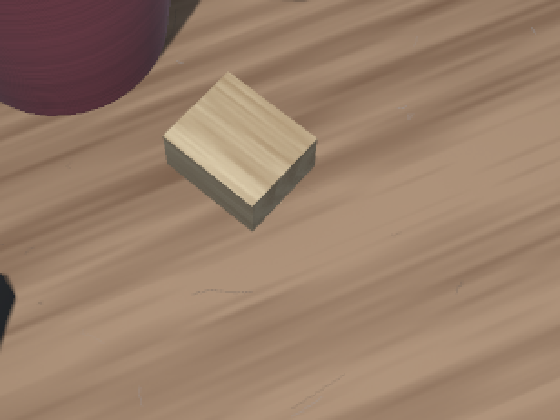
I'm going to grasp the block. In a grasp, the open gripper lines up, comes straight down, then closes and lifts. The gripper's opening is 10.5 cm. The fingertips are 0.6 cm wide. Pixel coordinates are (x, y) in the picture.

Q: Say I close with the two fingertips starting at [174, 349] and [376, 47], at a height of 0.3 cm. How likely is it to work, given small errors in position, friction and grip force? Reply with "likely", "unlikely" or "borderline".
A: borderline
